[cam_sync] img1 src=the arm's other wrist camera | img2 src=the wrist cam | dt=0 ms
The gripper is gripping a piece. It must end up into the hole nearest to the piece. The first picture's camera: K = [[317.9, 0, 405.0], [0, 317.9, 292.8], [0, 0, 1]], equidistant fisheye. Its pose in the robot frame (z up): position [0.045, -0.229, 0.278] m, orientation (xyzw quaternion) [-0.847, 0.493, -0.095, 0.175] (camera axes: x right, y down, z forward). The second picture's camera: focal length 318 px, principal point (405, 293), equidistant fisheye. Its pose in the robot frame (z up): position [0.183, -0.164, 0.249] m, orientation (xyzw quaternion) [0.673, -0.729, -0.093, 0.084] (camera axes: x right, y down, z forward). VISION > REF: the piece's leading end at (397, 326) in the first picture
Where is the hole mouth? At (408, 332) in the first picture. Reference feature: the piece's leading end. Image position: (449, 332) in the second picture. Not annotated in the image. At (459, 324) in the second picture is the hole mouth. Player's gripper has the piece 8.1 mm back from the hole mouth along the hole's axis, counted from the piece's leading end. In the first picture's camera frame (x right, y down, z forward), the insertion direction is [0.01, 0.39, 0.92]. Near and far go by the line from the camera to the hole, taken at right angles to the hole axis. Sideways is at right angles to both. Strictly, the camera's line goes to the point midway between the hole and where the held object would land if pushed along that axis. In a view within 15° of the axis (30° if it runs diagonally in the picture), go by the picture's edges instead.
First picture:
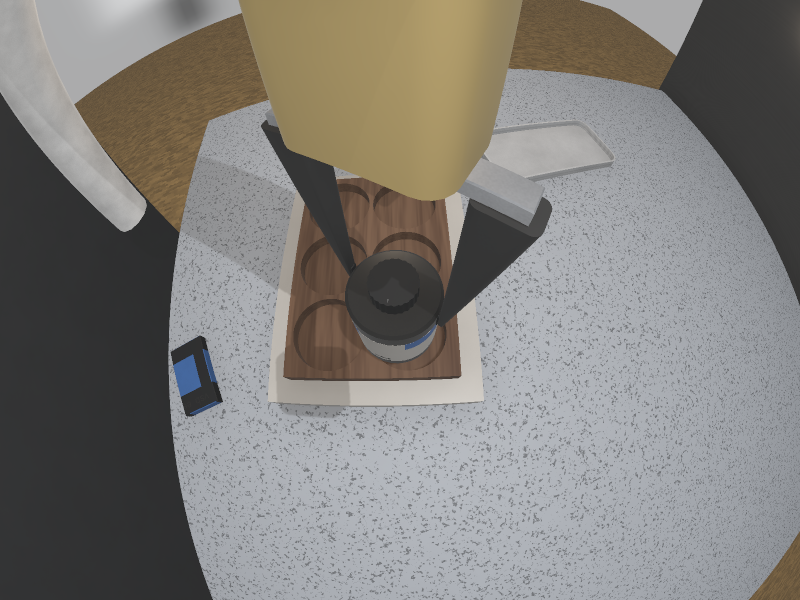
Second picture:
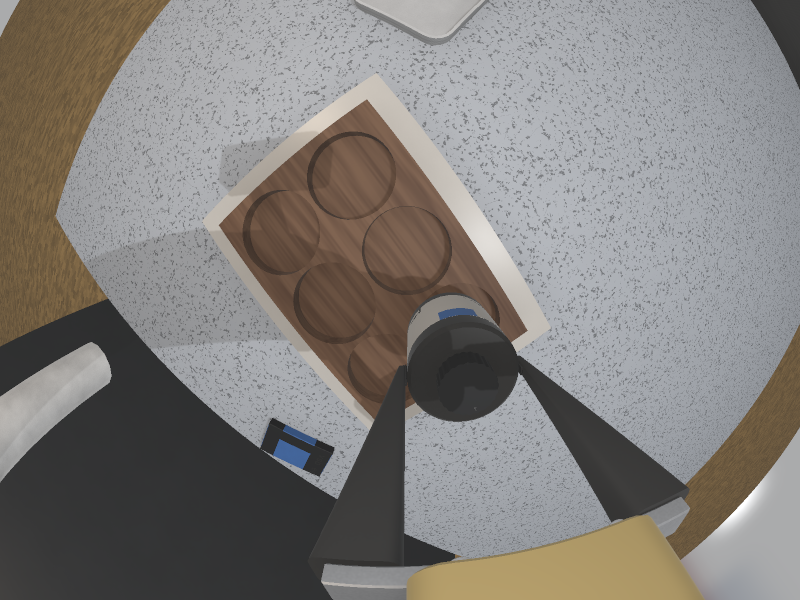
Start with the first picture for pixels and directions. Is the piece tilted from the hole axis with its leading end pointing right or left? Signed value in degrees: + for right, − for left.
0

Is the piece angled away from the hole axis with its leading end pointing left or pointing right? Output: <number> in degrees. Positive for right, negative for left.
0

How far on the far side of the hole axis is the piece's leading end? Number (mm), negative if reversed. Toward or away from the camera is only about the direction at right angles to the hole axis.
2.7

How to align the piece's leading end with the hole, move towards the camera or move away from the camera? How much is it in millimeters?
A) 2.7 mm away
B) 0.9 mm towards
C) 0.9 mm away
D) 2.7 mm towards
D

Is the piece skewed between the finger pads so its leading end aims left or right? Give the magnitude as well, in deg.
0°

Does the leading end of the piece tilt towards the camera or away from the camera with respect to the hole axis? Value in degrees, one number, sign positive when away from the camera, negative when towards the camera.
-1

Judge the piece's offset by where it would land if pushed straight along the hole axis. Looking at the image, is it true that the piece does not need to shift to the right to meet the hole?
No

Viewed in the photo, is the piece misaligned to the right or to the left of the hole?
Left
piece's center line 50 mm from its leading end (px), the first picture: (395, 301)
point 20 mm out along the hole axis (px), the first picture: (408, 324)
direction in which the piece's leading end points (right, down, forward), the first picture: [0.01, 0.41, 0.91]
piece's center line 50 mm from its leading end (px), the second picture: (460, 364)
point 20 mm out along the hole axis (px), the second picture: (463, 335)
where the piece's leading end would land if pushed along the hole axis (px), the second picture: (447, 328)
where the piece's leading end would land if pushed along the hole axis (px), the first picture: (397, 329)
